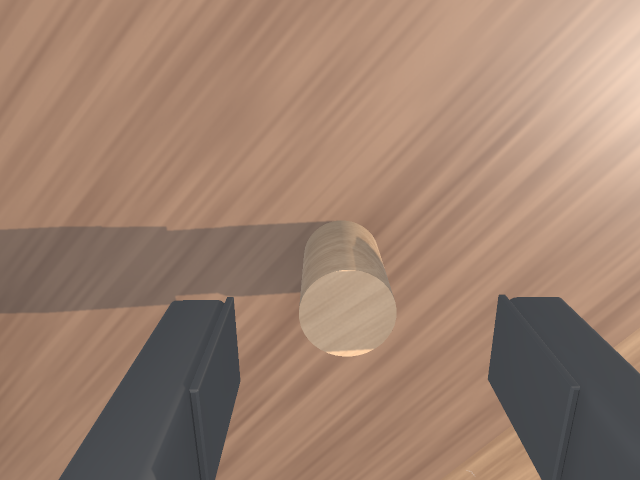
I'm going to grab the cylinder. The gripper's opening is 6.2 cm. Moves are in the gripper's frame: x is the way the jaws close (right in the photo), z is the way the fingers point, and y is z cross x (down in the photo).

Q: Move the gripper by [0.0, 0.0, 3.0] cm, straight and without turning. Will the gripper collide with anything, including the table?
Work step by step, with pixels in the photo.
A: Path of the gripper's tip: [364, 338] to [356, 285]
Height above the table: 6.2 cm to 3.1 cm
Nothing is in the way.
Answer: No

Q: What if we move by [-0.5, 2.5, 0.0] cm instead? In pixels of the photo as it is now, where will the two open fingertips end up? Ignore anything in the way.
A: [223, 424] and [461, 422]

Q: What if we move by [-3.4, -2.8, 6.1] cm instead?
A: [161, 175] and [340, 173]

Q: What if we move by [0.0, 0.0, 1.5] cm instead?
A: [246, 309] and [473, 307]
